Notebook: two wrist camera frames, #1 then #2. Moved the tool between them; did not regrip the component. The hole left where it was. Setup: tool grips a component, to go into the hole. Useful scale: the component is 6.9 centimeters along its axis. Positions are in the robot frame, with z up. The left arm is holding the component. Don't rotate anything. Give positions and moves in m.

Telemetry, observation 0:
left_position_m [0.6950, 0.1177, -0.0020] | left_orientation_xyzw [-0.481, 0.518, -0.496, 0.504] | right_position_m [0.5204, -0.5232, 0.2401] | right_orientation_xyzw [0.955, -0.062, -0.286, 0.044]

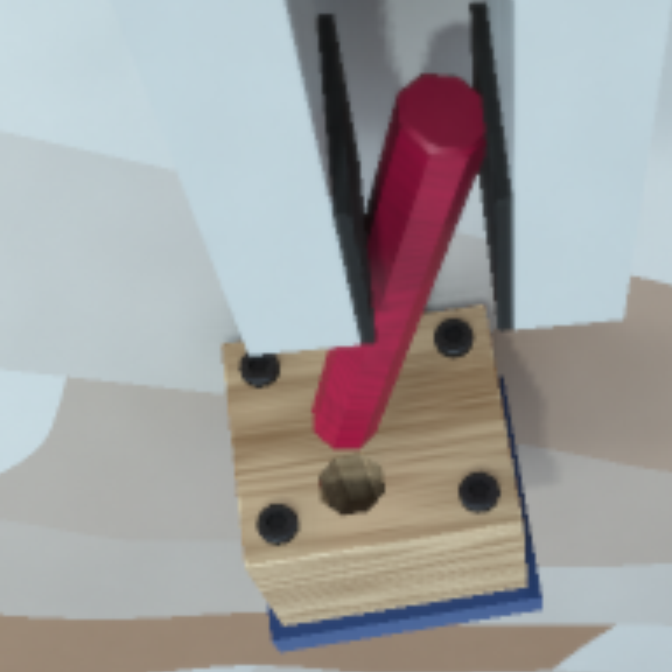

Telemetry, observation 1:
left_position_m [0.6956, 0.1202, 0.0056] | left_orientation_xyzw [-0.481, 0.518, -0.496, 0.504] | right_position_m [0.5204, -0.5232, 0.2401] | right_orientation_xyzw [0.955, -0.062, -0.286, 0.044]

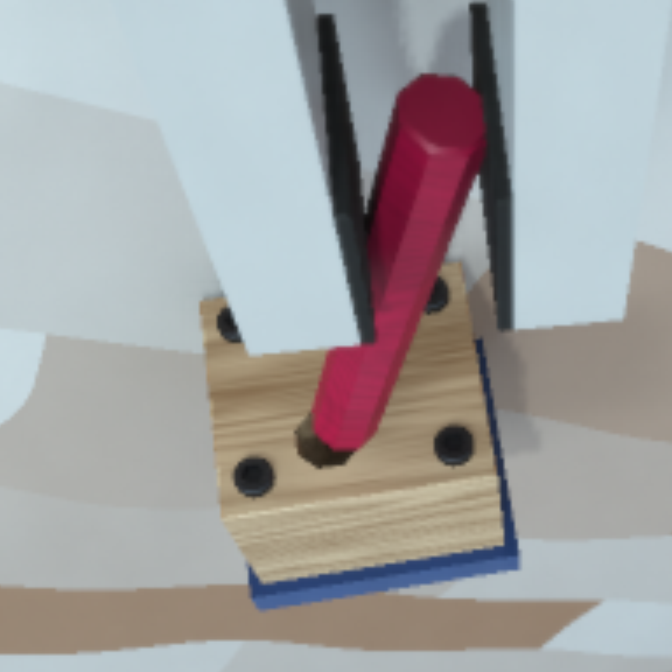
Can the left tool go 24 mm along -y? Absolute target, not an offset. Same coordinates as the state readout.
[0.6956, 0.0962, 0.0056]
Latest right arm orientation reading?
[0.955, -0.062, -0.286, 0.044]
